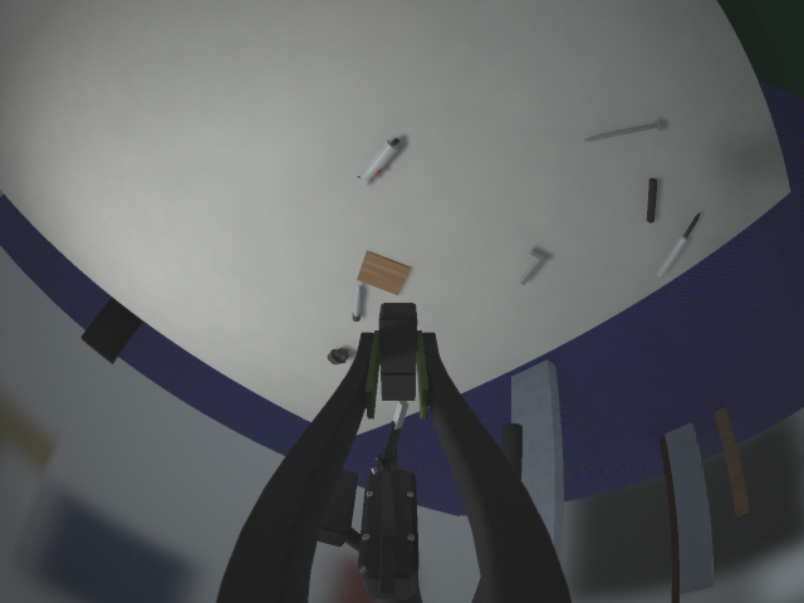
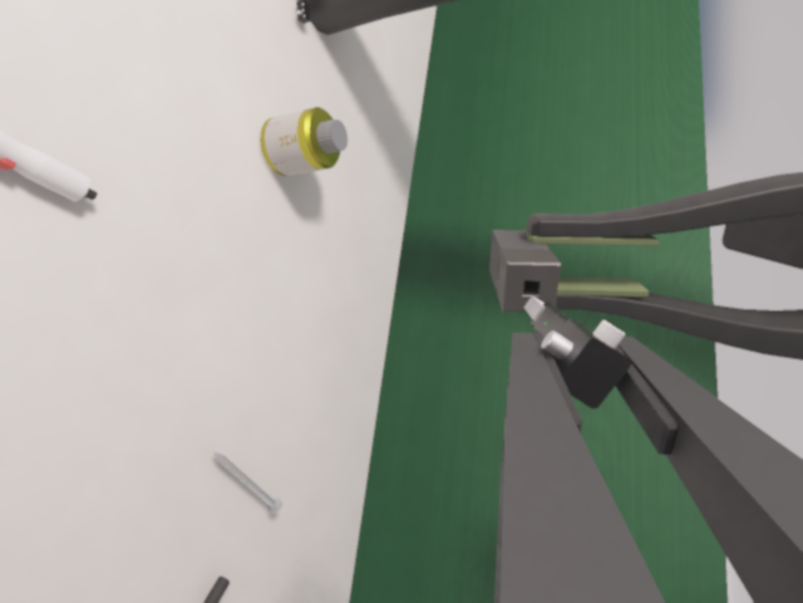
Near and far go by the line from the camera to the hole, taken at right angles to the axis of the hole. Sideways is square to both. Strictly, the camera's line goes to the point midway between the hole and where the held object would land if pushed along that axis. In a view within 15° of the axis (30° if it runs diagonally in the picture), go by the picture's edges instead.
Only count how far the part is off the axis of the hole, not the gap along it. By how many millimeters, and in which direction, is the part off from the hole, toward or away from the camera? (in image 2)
2 mm away from the camera

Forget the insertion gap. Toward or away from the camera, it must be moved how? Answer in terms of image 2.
Toward the camera

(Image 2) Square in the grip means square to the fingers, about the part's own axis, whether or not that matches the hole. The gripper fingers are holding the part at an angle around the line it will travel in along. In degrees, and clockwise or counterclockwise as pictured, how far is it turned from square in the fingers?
31 degrees, clockwise

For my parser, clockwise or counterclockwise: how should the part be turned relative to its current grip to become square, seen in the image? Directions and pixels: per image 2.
counterclockwise

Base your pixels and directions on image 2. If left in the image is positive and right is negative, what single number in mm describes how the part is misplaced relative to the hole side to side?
+1 mm

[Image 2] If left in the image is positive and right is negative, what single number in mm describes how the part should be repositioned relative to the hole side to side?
-1 mm

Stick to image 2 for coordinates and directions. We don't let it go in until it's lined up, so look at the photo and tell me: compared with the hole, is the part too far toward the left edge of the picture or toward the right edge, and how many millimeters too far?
Toward the left edge, 1 mm

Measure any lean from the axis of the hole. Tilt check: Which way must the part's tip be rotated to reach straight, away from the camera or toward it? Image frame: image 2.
The tip must be rotated 11° toward the camera.

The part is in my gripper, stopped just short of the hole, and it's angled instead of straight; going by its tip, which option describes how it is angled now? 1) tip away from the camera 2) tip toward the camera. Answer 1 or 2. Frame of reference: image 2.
1

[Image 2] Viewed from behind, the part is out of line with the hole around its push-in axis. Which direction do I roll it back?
Counterclockwise

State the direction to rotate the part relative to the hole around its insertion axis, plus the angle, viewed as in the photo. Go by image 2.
counterclockwise, 31°
